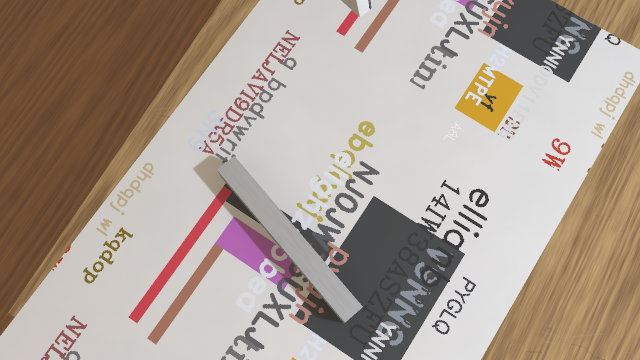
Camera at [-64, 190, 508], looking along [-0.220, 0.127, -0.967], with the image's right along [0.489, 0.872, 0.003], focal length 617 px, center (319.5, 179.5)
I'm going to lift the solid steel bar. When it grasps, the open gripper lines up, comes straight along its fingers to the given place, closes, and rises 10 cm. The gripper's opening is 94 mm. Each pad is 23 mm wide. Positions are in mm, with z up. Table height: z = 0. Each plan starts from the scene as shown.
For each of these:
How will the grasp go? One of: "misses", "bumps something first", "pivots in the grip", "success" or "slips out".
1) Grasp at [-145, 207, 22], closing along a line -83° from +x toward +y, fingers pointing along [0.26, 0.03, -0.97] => success
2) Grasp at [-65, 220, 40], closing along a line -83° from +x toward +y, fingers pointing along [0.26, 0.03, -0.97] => misses
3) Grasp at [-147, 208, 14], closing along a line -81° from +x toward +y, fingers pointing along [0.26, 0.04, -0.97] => success
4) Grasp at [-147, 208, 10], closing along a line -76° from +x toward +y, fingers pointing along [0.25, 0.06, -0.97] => success
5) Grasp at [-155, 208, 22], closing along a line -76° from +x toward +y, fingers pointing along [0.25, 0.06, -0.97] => success
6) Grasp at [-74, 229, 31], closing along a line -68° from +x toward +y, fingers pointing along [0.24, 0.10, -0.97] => misses
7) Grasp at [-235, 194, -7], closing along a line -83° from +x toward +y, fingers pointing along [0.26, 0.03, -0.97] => bumps something first
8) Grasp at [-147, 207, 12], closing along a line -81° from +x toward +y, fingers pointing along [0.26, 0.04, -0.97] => success
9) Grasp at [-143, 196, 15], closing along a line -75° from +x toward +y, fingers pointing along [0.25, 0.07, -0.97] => success
